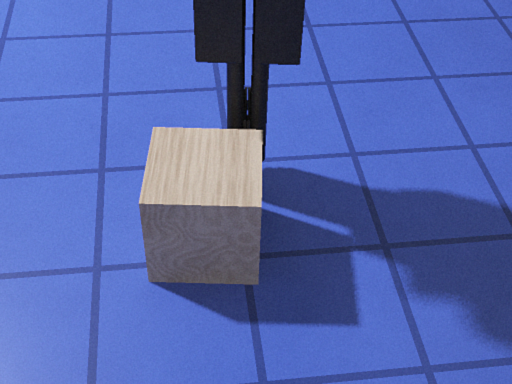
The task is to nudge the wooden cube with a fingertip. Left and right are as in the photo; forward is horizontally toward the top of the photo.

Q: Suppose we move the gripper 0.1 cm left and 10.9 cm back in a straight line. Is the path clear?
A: No.
